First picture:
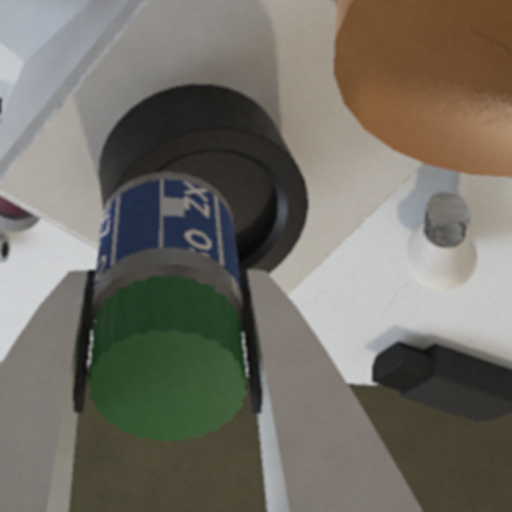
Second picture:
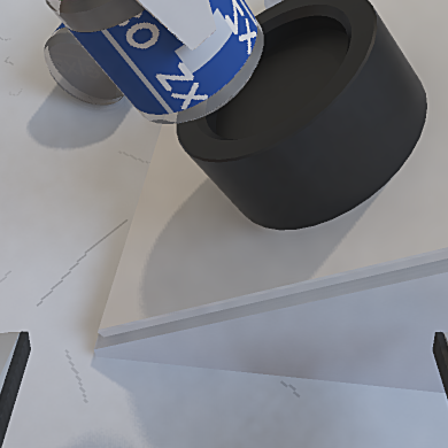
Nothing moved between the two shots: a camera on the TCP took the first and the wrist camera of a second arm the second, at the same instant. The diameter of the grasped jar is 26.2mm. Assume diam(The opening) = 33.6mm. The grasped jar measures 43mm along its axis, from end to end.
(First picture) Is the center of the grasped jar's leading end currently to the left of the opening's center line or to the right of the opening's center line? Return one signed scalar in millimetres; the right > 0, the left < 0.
-9

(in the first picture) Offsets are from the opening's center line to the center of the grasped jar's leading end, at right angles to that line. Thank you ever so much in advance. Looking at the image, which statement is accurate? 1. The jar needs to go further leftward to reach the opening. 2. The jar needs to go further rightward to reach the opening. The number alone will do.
2

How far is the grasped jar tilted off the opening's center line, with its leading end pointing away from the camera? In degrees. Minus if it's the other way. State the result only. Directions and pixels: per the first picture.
0

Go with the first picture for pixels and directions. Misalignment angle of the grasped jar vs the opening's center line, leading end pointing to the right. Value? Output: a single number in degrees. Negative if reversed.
+8

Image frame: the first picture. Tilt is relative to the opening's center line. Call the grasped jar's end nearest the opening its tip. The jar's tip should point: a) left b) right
a

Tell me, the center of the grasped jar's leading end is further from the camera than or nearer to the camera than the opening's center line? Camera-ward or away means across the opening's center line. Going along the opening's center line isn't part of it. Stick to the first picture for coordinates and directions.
Nearer
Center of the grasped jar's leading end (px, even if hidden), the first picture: [167, 220]
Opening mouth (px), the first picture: [208, 219]
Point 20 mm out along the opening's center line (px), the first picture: [226, 275]
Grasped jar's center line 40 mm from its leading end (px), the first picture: [167, 375]
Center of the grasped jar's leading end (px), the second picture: [202, 73]
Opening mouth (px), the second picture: [269, 69]
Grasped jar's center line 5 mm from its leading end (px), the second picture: [188, 54]
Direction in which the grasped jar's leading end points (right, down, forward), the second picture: [0.48, 0.58, 0.66]
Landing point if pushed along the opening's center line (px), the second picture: [250, 130]
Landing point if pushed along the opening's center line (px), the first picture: [156, 178]

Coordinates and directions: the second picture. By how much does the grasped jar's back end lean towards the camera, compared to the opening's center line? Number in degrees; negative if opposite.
+8
